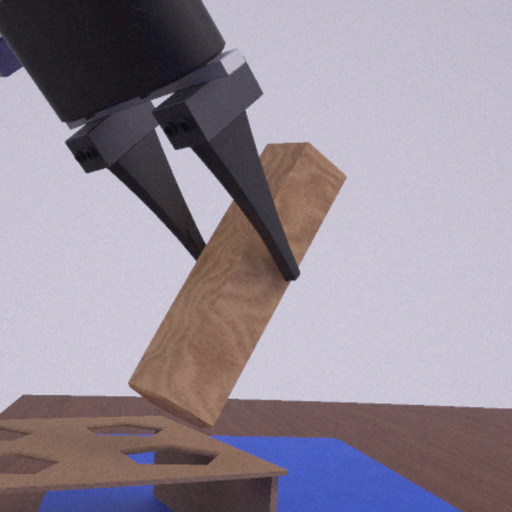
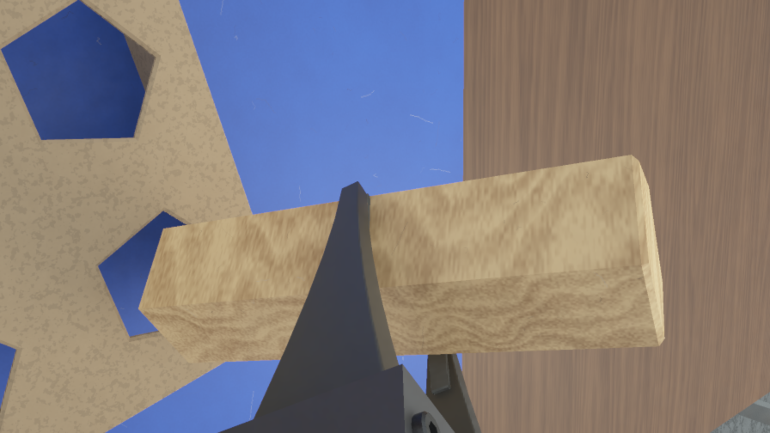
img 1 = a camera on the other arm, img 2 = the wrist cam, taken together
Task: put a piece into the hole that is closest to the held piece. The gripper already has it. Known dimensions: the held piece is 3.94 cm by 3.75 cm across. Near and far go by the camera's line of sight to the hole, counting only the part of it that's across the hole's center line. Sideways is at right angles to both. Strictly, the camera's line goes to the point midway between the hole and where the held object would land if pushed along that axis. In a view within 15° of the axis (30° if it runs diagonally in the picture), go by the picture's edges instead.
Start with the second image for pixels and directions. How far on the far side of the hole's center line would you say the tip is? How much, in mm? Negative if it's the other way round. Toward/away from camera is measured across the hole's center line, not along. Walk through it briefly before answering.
The second image: tip at (188, 291), hole at (168, 277)
The first image: tip at (170, 409), hole at (170, 454)
Let g be the gap along the axis, d the offset away from the second image's camera, and s the offset downward in the second image
s ≈ 0.6 mm
In the second image it looks 7.1 mm out along the axis: 0.39 g + 0.92 d = 7.1
In the first image it looks 18.3 mm out along the axis: 0.98 g - 0.11 d - 0.17 s = 18.3
Solving: g = 18.8 mm, d = -0.2 mm
Answer: -0.2

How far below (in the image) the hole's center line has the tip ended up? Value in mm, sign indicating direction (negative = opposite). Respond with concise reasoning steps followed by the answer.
Tip at (188, 291), hole at (168, 277)
Gap along the axis ≈ 18.7 mm
Pushed straight in, it lands at (166, 278)
Its miss has a component of 1.9 px down in the image
Scale that way ≈ 3.23 px/mm
Offset = 1.9 / 3.23 = 0.6 mm
Answer: +0.6

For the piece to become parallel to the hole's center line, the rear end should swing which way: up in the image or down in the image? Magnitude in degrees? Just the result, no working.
Down, 26°

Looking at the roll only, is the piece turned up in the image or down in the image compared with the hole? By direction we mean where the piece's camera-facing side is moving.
Down

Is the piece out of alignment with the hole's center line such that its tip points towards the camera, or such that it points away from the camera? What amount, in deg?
Towards, 16°

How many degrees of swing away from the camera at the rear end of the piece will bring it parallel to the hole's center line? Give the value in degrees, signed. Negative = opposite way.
-16
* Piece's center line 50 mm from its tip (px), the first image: (227, 305)
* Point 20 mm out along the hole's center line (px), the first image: (172, 406)
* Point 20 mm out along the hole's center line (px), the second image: (192, 291)
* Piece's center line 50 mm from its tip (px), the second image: (333, 277)
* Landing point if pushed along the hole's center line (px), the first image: (169, 454)

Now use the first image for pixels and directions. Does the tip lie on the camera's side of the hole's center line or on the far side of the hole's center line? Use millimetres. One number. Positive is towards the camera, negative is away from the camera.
+0.3

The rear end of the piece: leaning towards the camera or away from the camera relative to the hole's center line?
Away

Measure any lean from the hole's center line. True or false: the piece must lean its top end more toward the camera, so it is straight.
True
